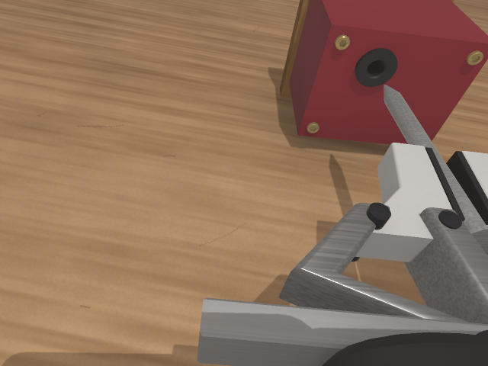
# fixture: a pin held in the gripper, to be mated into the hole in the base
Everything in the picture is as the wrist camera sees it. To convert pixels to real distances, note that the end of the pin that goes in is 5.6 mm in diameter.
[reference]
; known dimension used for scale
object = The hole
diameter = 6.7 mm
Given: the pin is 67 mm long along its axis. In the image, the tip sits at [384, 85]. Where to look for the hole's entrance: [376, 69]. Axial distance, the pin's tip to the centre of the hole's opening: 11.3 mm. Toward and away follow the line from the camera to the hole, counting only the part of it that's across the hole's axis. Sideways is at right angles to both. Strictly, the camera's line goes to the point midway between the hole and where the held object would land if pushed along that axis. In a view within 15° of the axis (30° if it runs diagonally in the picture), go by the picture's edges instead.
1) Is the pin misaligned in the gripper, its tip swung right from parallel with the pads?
No

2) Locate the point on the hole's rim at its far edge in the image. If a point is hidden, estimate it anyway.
[379, 75]

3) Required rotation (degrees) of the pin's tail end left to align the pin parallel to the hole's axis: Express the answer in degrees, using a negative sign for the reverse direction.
2.6

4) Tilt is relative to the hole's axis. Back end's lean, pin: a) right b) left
a

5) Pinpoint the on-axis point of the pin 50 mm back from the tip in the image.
[447, 188]

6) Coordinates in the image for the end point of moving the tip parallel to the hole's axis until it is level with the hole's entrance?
[376, 69]

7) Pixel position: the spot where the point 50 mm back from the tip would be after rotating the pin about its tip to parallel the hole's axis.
[437, 191]
